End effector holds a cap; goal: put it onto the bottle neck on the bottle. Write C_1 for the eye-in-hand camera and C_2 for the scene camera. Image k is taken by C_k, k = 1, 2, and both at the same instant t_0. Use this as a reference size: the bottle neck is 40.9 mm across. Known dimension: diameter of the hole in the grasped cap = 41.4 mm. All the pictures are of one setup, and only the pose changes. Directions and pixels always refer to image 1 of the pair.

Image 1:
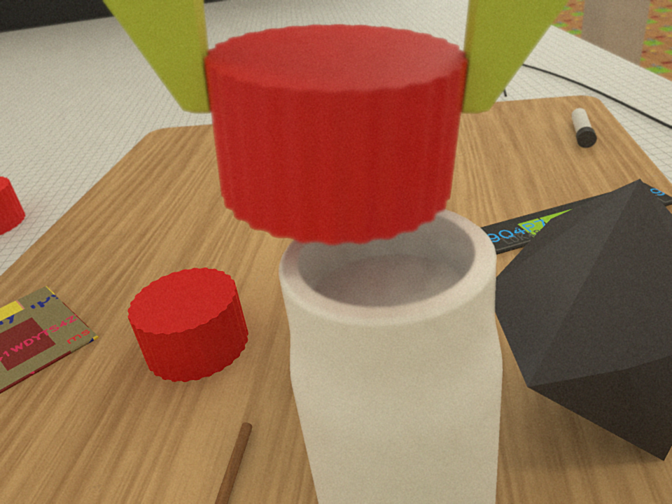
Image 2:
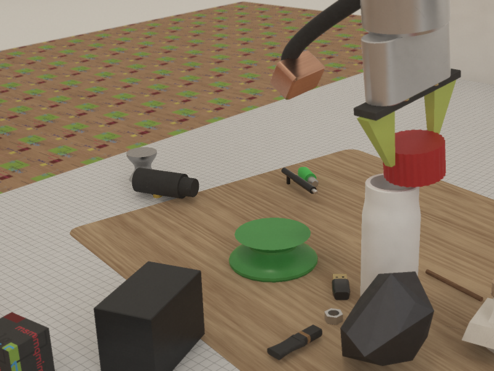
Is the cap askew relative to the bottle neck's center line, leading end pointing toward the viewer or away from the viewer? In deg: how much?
Away, 0.8°
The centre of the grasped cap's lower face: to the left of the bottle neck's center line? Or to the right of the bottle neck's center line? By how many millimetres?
Left, 8.0 mm
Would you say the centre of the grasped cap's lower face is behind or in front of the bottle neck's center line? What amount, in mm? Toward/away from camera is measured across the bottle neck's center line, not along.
Behind, 14.3 mm
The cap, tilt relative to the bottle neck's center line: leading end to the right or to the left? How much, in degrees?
Left, 6.8°
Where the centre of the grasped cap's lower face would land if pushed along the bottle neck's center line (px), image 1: (340, 219)

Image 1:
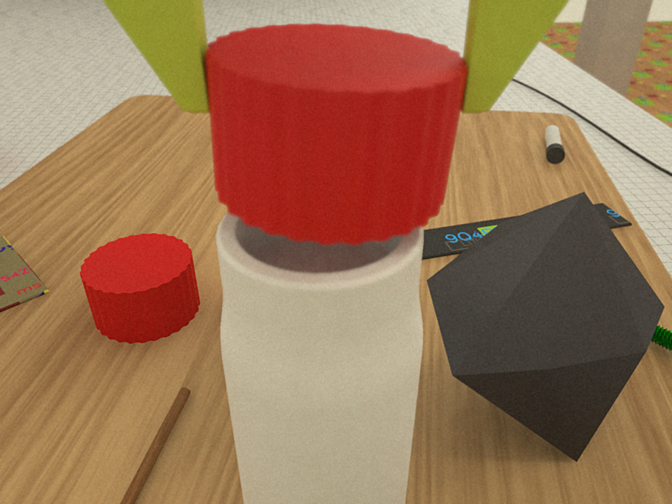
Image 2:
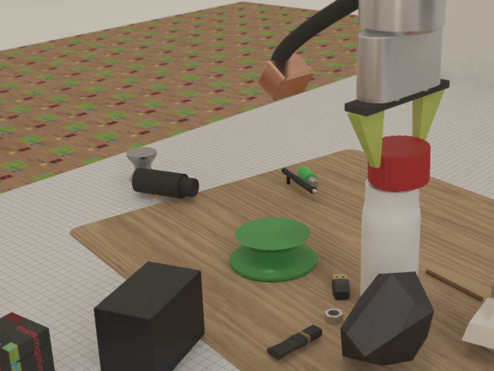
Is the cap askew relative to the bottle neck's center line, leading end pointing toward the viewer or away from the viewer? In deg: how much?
Away, 0.1°
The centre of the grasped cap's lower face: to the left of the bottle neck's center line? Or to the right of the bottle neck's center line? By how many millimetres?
Right, 2.2 mm
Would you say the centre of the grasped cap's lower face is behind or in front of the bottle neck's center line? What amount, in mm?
Behind, 7.2 mm
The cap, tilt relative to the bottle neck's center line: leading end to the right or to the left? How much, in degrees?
Left, 3.2°
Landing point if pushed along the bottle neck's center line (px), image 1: (330, 206)

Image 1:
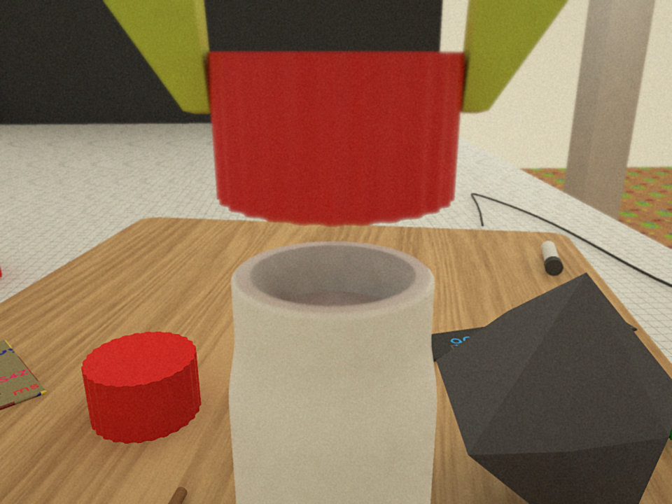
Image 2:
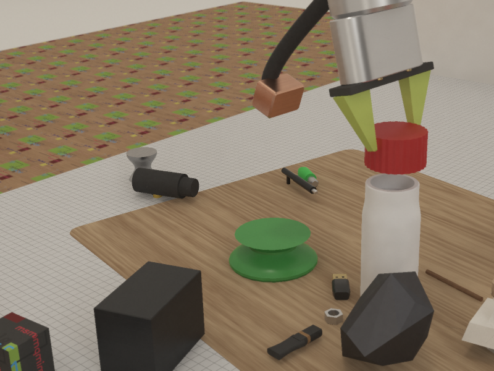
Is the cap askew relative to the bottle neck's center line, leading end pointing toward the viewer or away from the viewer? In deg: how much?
0.0°
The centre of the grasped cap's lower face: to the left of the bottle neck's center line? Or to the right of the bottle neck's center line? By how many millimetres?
Right, 0.6 mm
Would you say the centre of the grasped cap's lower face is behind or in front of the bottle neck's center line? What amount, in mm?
Behind, 2.5 mm
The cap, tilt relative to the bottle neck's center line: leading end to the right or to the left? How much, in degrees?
0.0°
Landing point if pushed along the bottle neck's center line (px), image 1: (335, 267)

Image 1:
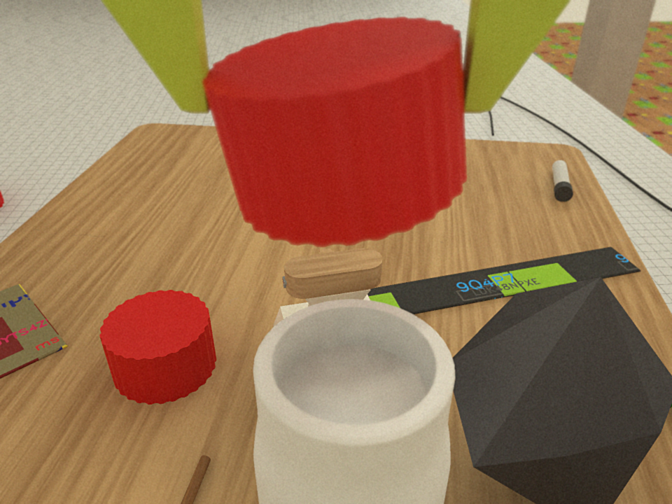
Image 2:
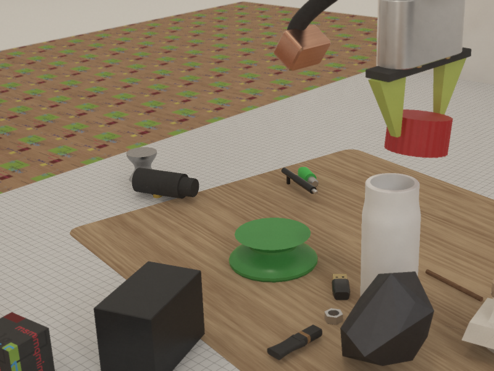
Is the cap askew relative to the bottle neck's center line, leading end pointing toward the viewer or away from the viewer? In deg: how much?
Away, 0.8°
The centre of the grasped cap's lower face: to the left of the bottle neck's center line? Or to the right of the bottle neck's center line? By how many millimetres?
Left, 1.3 mm
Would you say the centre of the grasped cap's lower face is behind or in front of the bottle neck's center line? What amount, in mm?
Behind, 19.6 mm
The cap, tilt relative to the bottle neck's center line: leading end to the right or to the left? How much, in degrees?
Right, 9.2°
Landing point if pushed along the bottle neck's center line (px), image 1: (349, 298)
